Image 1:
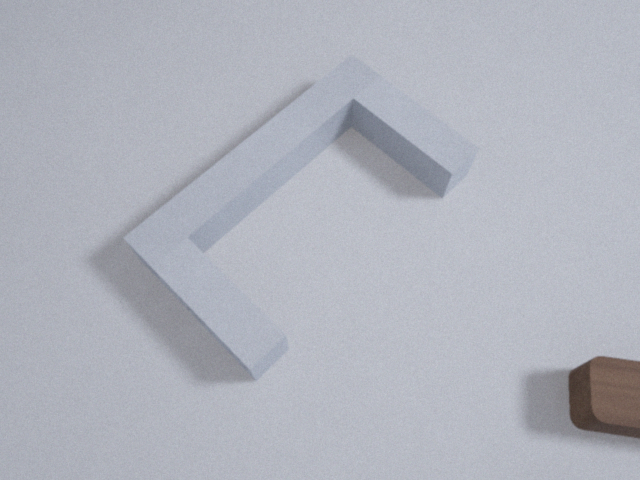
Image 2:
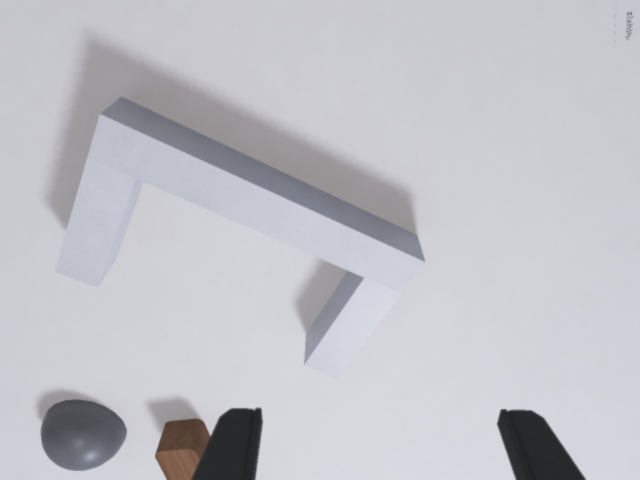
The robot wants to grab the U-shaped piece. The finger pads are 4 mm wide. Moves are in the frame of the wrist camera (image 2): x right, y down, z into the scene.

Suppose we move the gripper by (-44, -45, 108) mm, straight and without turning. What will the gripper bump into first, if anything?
Nothing

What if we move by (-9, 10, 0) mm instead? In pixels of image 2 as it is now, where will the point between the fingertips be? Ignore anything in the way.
(333, 467)

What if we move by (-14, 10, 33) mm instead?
(311, 409)
